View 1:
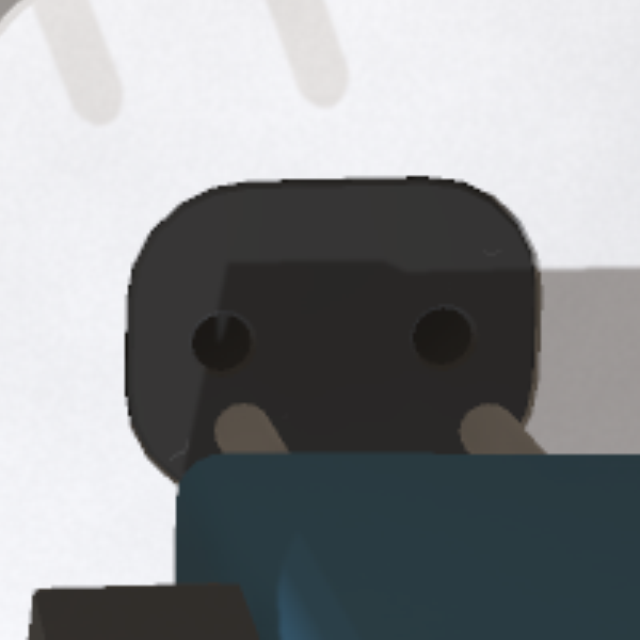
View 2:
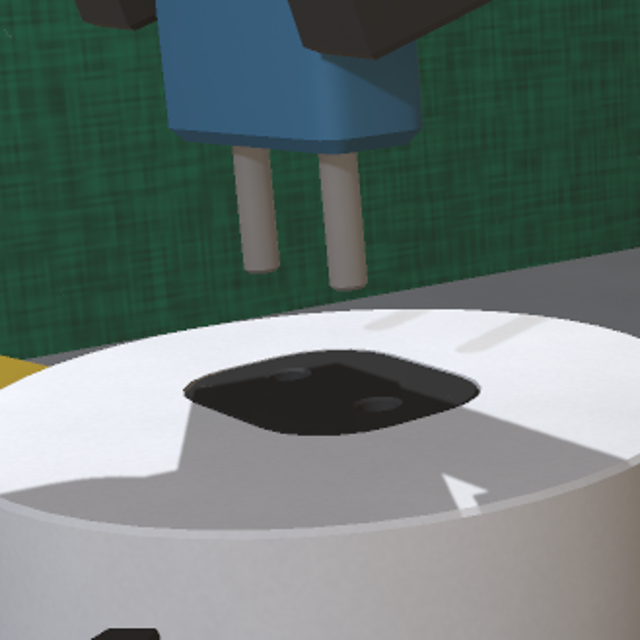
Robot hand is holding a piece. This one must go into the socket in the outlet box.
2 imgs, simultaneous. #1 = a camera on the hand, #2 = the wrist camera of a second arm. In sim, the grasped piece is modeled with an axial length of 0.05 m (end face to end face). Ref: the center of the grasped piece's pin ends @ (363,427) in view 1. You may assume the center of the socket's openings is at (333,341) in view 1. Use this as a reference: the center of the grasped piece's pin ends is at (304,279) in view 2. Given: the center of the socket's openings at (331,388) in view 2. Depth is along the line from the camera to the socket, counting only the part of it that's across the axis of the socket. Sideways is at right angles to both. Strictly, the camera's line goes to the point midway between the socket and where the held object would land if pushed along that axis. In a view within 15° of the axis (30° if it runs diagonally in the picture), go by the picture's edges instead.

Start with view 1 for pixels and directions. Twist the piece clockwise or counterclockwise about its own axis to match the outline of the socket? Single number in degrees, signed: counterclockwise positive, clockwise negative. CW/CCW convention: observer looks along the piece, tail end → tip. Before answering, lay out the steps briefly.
Across its tip, its midline runs from (214,427) to (512,427)
Matched to the socket, that would run from (214,429) to (512,426)
So it's rolled about 1° clockwise
=> 1
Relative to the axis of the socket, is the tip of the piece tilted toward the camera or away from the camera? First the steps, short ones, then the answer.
If it were straight, the piece would be seen about 32° from end-on
It's seen about 31° from end-on
Its tail end leans 32 - 31 = 1° toward the camera, so its tip points away from the camera
=> Away
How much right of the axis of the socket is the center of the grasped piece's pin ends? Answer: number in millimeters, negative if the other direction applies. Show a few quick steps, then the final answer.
Tip at (363,427), socket at (333,341)
Gap along the axis ≈ 13.4 mm
Pushed straight in, it lands at (304,354)
Its miss has a component of 30.7 px left
Scale that way ≈ 11.77 px/mm
Offset = 30.7 / 11.77 = 2.6 mm
=> -2.6
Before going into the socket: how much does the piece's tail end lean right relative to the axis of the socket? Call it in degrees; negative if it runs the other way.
-2
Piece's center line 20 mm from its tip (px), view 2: (289,112)
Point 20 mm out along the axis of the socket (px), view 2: (320,226)
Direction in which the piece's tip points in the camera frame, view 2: [0.06, 0.98, 0.19]
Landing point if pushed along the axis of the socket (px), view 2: (312,386)
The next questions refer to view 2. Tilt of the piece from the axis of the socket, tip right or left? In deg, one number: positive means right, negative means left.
1
